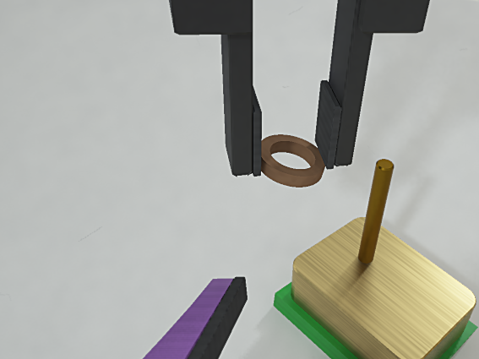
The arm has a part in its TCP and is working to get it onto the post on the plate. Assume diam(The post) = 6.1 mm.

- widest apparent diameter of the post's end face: 15 px
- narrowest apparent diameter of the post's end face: 9 px
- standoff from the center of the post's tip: 5.7 mm
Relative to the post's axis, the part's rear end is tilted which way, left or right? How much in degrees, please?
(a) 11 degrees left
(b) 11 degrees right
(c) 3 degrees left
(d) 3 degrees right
b
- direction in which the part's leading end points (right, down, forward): [-0.33, 0.74, 0.59]
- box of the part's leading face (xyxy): [255, 145, 321, 188]
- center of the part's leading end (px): (289, 166)
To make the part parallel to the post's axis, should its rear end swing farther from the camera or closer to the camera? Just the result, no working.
closer
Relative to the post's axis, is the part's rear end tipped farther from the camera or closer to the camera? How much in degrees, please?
farther, 4 degrees
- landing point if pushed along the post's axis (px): (288, 181)
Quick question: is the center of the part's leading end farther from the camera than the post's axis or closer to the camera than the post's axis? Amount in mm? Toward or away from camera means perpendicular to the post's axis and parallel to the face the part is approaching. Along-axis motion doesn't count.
closer, 15.4 mm
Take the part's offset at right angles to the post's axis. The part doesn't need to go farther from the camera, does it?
Yes, it does.
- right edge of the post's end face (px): (392, 164)
